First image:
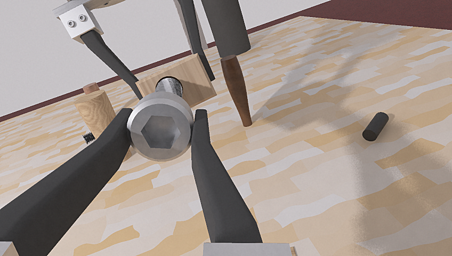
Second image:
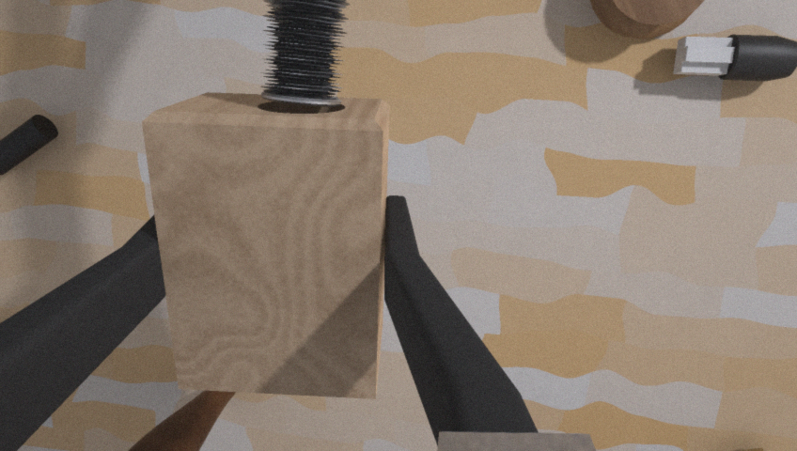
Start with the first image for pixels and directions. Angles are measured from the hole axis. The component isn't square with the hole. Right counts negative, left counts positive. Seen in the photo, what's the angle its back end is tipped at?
2°
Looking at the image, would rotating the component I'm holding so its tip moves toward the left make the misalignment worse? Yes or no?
No
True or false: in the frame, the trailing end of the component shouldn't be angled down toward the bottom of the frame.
True
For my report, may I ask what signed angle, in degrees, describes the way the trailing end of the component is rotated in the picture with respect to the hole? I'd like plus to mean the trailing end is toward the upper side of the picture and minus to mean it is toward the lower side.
-6°
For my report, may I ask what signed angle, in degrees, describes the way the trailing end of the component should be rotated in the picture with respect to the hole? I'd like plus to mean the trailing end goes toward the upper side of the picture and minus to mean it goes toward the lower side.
+6°
